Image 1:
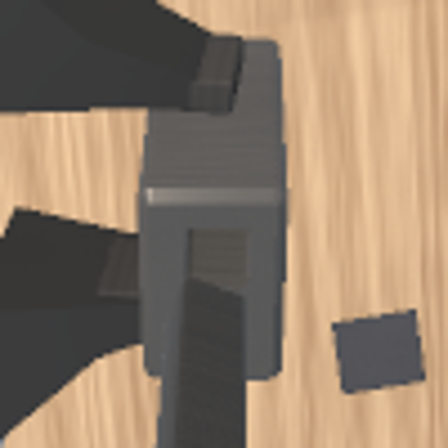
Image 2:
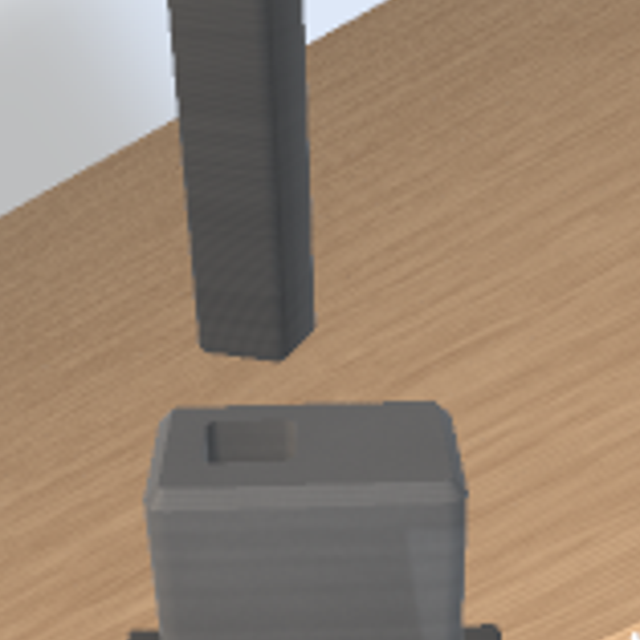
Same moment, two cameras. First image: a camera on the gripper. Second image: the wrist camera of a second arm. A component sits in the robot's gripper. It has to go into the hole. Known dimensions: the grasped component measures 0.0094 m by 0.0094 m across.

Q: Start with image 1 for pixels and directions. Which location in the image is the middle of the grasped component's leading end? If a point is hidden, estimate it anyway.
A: [204, 311]
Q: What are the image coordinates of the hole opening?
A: [217, 258]
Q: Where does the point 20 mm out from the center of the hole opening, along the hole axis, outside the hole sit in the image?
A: [215, 333]
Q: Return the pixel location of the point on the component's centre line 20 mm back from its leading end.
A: [201, 393]
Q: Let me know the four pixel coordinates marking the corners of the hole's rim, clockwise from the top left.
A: [183, 228], [250, 229], [249, 288], [184, 287]
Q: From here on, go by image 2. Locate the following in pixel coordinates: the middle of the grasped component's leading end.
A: [258, 341]
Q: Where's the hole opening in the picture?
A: [249, 440]
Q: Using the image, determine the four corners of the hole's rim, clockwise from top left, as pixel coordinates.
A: [206, 421], [294, 419], [294, 460], [200, 463]
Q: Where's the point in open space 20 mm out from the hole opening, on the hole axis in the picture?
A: [236, 256]
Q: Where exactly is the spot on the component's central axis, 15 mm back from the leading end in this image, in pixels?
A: [248, 190]
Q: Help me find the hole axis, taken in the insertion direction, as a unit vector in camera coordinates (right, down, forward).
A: [0.00, 0.83, 0.56]
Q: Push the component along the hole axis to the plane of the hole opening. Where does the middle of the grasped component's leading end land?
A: [264, 447]
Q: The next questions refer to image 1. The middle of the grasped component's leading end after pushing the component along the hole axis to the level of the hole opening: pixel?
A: [206, 269]
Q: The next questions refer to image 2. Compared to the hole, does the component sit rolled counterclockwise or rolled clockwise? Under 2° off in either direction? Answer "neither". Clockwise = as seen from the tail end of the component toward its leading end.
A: Clockwise
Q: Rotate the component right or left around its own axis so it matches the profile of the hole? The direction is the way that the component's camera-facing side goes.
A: Right
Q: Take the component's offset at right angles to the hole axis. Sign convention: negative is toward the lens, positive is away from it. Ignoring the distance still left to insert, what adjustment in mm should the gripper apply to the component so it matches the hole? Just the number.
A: 1.7
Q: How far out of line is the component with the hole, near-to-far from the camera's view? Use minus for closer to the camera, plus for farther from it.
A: -1.7 mm
